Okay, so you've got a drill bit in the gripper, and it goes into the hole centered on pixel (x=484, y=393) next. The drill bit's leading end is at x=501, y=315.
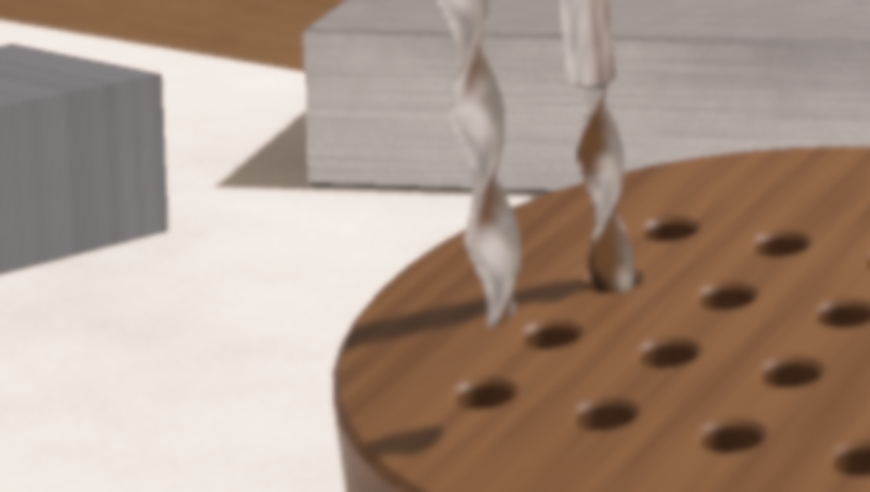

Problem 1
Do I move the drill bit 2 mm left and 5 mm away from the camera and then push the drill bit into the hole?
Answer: Yes. It's already straight, so go ahead.
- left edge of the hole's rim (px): x=454, y=397
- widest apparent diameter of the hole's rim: 59 px
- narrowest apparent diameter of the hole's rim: 27 px
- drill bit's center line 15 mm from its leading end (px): x=479, y=133
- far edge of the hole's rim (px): x=482, y=380
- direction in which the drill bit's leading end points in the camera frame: [0.09, 0.94, 0.33]
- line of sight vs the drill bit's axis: 66°

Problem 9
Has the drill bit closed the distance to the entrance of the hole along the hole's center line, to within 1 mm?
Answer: no
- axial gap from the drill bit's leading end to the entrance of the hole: 9 mm
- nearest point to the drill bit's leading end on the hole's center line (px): x=471, y=292
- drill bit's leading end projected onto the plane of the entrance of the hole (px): x=514, y=418
